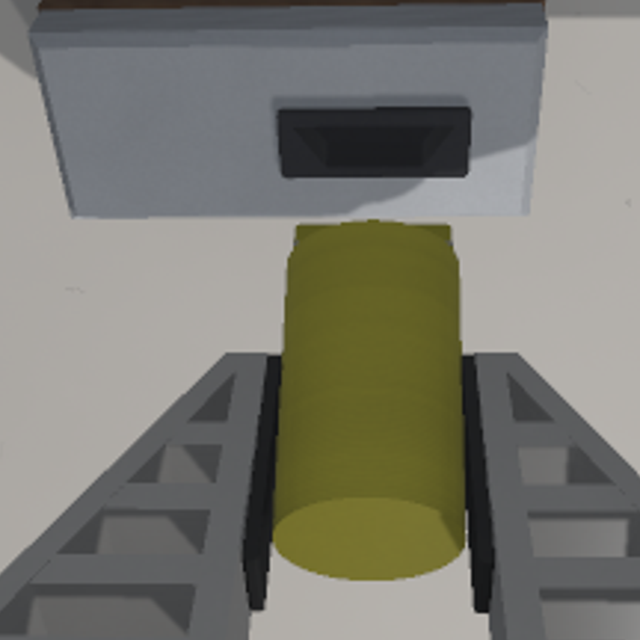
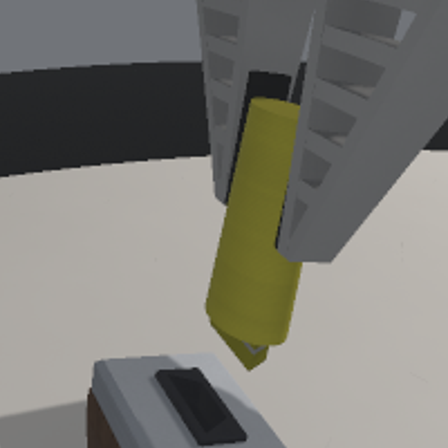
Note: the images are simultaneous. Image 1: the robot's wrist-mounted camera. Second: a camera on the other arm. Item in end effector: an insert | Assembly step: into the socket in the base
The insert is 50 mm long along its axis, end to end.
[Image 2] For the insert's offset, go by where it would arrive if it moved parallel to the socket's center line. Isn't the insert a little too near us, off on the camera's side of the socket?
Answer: No
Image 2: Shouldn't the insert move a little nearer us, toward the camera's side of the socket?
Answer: Yes
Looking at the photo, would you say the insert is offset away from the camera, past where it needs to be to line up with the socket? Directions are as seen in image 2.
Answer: Yes
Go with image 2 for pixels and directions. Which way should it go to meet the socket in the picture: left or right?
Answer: Left
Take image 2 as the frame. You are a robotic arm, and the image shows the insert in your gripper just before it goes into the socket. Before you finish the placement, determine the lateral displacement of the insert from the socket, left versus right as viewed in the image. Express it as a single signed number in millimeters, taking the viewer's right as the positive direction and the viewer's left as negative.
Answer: +5.8 mm
